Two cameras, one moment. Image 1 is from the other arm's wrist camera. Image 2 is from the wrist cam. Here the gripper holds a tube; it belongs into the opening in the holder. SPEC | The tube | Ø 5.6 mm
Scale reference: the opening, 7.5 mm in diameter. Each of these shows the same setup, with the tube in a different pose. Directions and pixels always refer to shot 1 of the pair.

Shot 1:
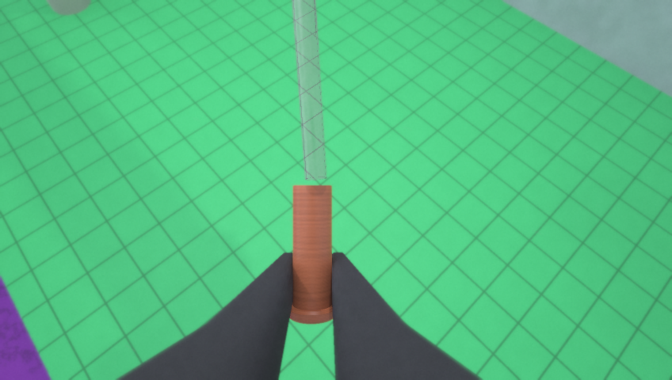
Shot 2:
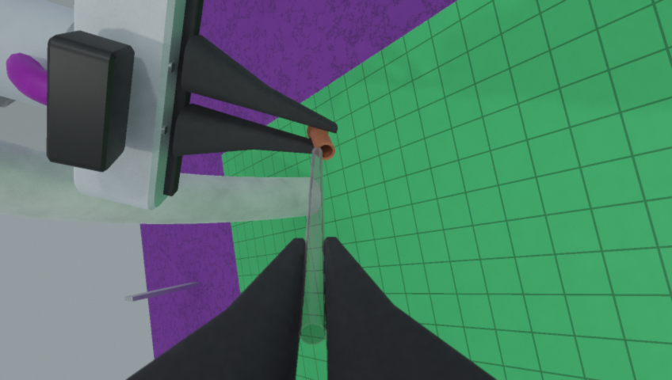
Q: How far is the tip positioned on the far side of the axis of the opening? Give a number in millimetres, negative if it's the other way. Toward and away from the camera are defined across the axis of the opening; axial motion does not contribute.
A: -5
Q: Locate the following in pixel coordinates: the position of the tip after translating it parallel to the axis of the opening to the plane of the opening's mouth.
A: (316, 185)
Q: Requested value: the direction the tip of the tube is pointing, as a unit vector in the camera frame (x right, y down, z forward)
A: [0.06, 0.99, 0.16]

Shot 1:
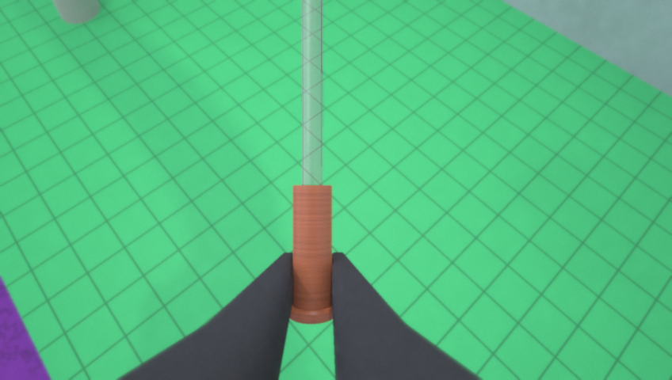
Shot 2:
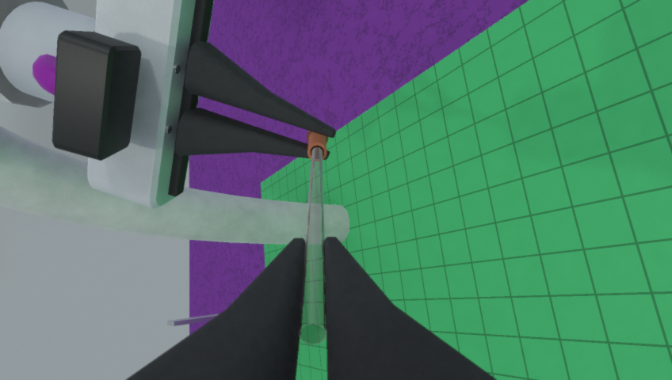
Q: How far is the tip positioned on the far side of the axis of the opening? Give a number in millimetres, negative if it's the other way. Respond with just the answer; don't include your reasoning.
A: 0
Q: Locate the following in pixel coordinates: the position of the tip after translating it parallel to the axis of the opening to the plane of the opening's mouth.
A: (312, 185)
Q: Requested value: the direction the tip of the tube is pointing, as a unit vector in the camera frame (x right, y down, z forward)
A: [0.00, 1.00, -0.01]
